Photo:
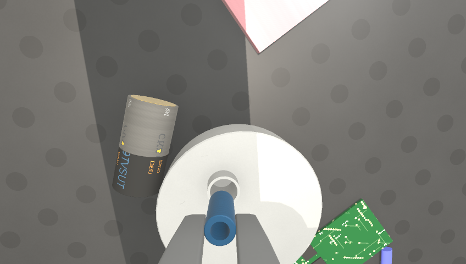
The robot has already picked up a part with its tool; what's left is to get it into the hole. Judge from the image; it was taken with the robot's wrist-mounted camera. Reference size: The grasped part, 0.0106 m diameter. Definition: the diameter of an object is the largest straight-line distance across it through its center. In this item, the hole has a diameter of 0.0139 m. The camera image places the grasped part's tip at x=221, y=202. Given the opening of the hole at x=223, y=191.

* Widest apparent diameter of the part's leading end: 25 px
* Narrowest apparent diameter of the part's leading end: 24 px
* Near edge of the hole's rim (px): x=222, y=179
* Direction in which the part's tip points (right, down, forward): [-0.03, -0.08, 1.00]
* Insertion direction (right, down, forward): [-0.09, -0.19, 0.98]
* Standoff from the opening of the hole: 17.5 mm
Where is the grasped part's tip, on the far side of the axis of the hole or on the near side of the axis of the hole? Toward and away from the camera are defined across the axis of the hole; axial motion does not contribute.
Near side
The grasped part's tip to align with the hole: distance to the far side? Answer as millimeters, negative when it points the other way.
3.5
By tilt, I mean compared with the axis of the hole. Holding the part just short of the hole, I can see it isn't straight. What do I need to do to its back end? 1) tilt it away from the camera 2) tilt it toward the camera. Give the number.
1
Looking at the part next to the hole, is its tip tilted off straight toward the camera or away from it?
Its tip is tilted off away from the camera.
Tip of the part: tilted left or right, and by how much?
Right by 3°
